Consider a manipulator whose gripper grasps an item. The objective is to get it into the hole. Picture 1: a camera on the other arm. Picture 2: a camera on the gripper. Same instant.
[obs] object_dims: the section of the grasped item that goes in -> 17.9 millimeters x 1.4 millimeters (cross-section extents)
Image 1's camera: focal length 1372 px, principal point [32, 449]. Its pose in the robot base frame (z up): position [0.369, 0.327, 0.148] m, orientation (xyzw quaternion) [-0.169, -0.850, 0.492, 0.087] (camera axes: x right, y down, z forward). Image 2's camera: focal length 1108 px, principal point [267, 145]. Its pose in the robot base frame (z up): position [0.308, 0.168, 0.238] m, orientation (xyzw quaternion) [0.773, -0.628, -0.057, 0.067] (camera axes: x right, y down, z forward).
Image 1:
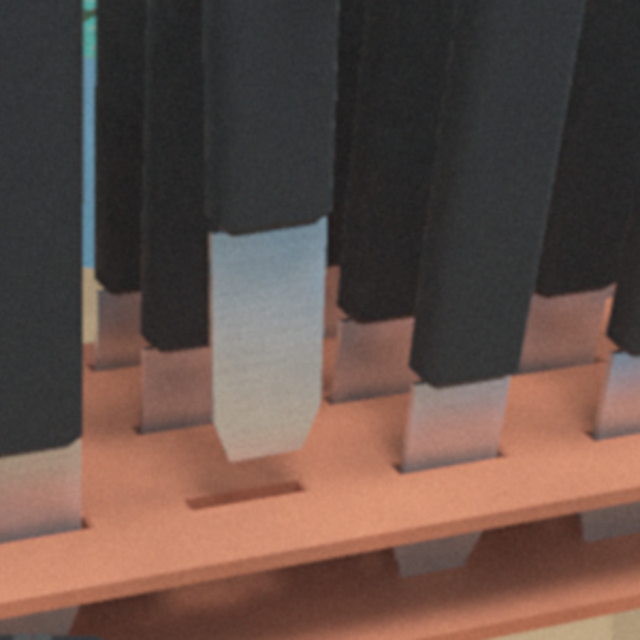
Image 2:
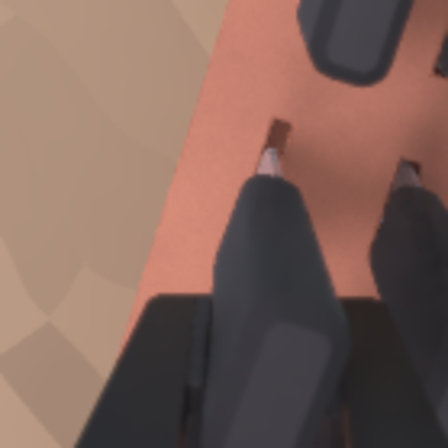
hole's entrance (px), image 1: [245, 493]
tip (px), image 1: [265, 454]
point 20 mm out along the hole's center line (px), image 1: [253, 386]
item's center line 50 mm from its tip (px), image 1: [269, 155]
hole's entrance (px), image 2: [267, 170]
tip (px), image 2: [253, 186]
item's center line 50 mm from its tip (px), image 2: [259, 246]
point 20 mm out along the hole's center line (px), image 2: [266, 193]
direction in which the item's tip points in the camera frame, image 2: [-0.03, -0.13, 0.99]
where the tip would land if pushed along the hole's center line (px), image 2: [254, 177]
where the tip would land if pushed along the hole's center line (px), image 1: [262, 497]
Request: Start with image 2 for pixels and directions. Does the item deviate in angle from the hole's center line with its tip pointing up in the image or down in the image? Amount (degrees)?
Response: down, 2°
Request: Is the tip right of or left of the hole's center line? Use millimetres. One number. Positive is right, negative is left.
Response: -2.6
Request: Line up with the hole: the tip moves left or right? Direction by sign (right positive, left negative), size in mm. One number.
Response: 2.6
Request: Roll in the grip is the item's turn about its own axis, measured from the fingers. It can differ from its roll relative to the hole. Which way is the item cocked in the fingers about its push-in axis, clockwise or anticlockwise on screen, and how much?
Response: clockwise, 20°
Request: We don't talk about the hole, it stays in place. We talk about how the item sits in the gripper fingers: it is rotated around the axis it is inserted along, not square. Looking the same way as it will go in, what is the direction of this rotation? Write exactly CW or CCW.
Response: CW
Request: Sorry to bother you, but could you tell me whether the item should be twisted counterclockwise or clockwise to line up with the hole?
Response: Counterclockwise
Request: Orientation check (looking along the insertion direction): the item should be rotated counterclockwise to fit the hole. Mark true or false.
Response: True
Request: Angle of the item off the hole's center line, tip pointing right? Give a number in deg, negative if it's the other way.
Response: -2
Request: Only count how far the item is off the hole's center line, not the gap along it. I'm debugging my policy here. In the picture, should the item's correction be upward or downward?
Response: Upward
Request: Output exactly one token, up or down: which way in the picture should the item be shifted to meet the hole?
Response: up
